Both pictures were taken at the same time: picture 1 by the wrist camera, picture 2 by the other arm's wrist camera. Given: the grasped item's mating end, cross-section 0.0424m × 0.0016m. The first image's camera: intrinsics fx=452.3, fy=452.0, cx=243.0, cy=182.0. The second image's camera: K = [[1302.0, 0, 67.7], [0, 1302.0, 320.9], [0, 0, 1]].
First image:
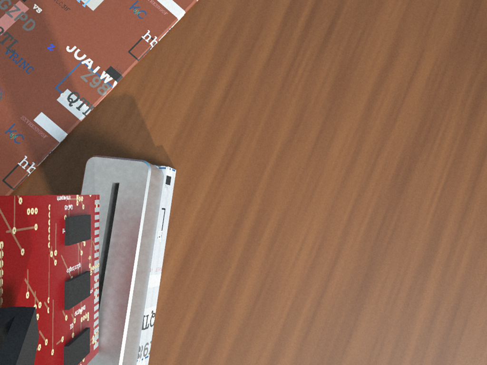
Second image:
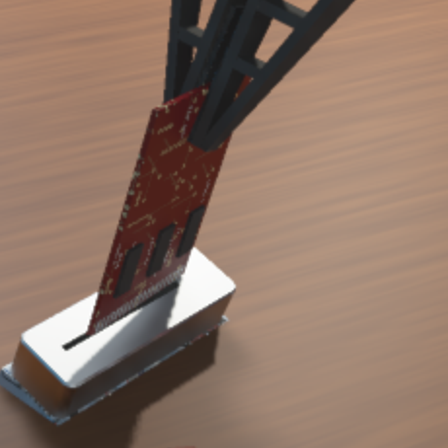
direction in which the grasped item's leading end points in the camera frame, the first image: [0.00, 0.02, 1.00]
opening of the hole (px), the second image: (123,314)
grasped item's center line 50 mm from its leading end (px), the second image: (191,133)

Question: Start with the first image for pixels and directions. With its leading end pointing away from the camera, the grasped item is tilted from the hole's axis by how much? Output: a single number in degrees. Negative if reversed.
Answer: 6

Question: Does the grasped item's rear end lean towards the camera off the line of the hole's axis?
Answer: yes

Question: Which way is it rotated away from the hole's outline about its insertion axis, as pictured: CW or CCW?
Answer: CCW

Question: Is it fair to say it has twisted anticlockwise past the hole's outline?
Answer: Yes
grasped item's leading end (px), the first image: (96,273)
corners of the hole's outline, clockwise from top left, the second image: (60,346), (175,280), (181,285), (66,351)

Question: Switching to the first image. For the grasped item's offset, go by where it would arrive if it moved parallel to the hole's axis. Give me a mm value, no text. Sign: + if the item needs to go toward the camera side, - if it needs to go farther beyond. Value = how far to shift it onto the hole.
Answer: 1.2

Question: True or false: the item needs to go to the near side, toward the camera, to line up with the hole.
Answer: True
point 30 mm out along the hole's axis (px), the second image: (157,231)
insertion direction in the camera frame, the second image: [-0.24, 0.65, 0.72]
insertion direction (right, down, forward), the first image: [0.12, 0.14, 0.98]
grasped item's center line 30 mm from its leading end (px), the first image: (48,298)
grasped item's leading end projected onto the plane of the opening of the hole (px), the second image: (134,309)
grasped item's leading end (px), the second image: (137,302)
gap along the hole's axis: 2.7 mm
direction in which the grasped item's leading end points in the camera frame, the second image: [-0.22, 0.77, 0.60]
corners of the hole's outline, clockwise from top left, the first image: (112,181), (119,182), (94,338), (87,337)

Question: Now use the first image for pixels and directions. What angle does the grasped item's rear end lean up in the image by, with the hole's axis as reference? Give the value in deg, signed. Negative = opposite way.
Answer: -7

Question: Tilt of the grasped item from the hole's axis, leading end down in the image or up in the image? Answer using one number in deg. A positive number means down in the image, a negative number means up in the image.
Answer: -7
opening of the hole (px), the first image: (103,258)
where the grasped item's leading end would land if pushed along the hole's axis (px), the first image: (100,272)
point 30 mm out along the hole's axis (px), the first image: (44,261)

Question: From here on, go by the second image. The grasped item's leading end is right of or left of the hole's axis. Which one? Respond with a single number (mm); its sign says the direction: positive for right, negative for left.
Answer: 2.2
